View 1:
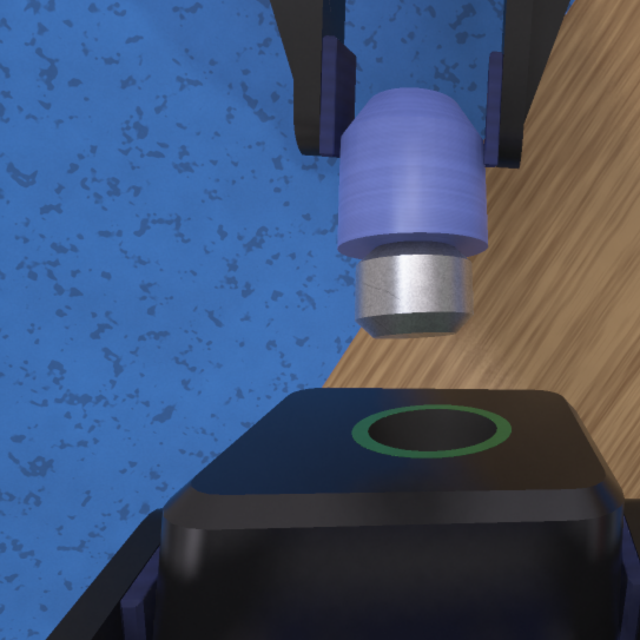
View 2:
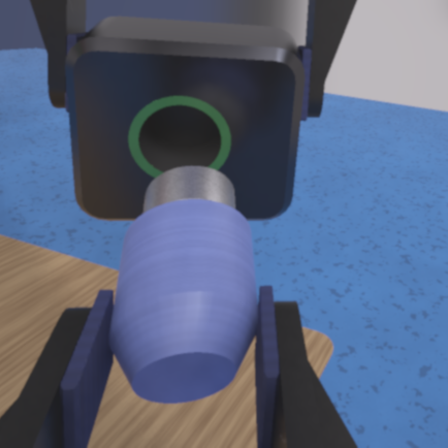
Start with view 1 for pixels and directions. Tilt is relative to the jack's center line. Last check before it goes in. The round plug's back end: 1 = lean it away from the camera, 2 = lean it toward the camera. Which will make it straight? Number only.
2
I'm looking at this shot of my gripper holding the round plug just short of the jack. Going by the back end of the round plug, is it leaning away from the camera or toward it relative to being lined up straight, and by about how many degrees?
Away from the camera, 14°
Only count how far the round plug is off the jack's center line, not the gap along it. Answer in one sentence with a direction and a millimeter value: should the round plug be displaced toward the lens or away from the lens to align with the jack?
It should be displaced 4.2 mm toward the lens.
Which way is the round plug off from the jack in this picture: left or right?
left
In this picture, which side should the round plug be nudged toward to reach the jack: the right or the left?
It should be nudged toward the right.
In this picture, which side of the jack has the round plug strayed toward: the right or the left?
It has strayed toward the left.
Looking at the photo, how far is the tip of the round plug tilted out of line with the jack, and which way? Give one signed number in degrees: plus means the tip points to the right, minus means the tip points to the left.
4°
